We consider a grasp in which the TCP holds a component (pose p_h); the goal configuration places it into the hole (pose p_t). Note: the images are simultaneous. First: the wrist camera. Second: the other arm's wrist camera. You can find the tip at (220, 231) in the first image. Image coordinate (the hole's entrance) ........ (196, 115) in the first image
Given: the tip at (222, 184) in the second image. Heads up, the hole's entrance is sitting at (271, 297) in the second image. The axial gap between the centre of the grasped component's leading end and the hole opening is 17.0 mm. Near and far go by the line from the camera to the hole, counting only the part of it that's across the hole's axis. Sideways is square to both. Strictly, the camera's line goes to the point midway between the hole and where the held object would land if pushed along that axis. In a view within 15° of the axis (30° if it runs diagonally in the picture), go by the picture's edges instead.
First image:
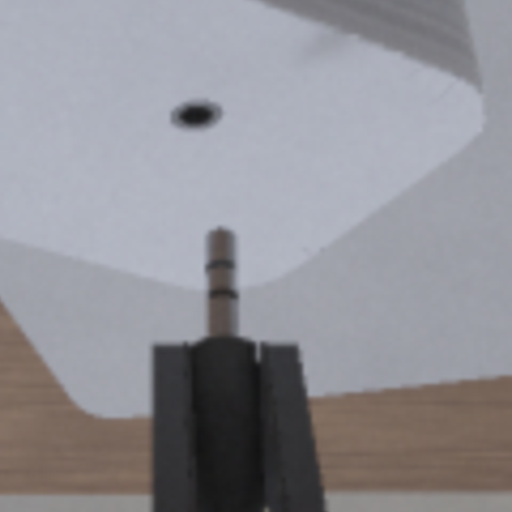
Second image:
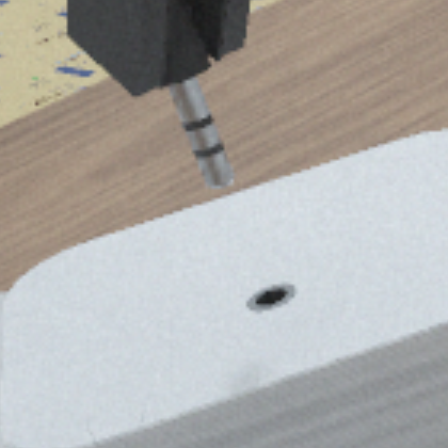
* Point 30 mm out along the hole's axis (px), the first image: (218, 343)
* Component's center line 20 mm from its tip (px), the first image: (225, 402)
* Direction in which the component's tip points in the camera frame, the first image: [0.00, -0.83, 0.55]
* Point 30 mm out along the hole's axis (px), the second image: (182, 79)
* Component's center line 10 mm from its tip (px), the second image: (191, 106)
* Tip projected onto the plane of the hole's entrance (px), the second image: (271, 305)
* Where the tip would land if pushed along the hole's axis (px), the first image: (207, 107)

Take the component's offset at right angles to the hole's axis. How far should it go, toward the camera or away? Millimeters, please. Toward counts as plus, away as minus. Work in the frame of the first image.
-1.4 mm

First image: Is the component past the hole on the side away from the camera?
No

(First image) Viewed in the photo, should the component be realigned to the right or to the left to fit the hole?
Left

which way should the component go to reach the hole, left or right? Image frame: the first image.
left

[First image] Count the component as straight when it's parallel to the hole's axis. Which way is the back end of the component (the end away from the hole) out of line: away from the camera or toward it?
Away from the camera

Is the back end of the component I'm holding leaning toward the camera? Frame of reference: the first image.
No.
